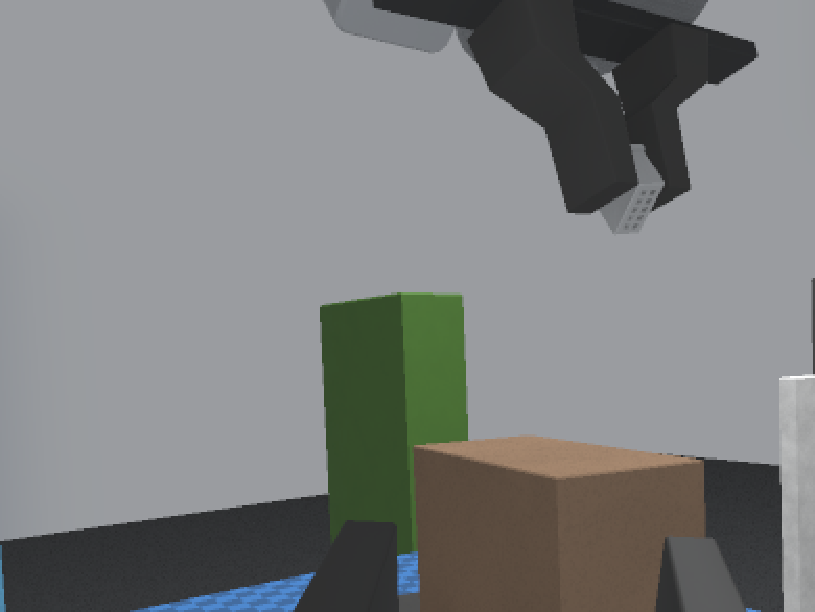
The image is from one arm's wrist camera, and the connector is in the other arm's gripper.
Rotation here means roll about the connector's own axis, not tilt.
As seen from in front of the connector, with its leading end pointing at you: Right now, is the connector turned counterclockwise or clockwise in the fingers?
Counterclockwise
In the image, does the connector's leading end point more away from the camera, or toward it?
Toward
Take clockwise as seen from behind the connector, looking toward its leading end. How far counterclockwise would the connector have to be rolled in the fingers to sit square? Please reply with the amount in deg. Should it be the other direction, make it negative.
+10
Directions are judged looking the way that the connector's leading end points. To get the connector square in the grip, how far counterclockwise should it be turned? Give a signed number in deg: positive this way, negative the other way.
+10
